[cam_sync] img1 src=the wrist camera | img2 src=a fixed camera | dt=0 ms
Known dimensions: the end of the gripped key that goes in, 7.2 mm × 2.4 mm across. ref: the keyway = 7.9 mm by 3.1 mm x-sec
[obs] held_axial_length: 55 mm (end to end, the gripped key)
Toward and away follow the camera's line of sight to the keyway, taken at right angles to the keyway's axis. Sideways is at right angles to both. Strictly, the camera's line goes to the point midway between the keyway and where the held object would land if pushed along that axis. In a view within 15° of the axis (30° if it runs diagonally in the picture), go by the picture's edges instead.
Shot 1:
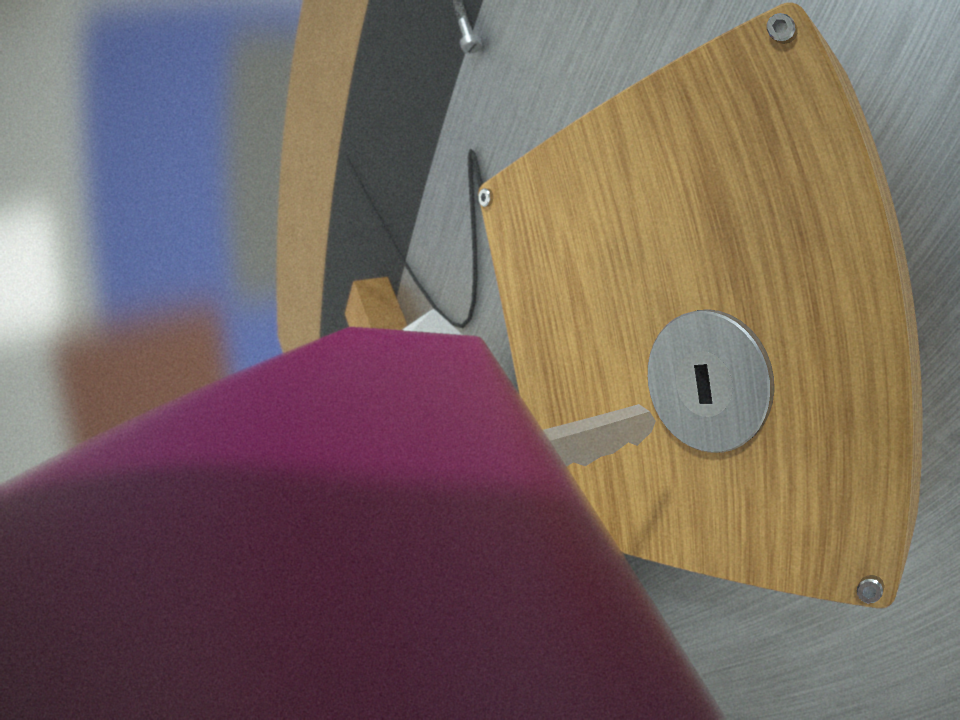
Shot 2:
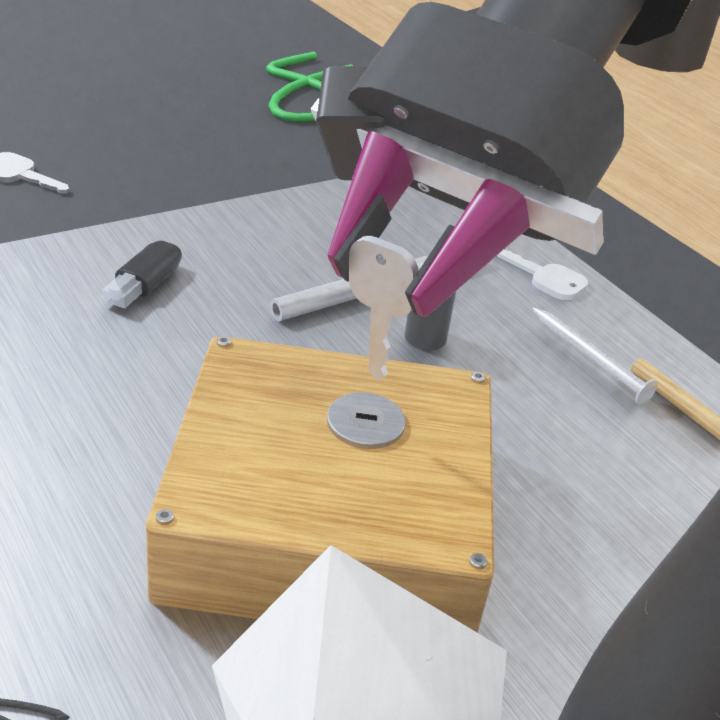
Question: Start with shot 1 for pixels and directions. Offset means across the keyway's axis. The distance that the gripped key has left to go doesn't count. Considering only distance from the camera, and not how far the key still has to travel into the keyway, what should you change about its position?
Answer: Move it closer to the camera
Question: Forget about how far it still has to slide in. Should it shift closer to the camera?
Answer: Yes
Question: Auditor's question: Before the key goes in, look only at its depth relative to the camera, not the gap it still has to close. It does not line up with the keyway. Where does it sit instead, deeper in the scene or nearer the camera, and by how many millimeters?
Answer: Deeper in the scene, 1.3 mm
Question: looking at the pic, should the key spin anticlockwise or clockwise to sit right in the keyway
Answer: anticlockwise
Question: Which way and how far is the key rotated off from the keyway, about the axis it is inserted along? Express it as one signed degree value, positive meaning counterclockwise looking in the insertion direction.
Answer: -30°
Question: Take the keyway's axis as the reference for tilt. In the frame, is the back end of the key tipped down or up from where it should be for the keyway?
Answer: up
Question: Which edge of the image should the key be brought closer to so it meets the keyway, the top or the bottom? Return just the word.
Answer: top
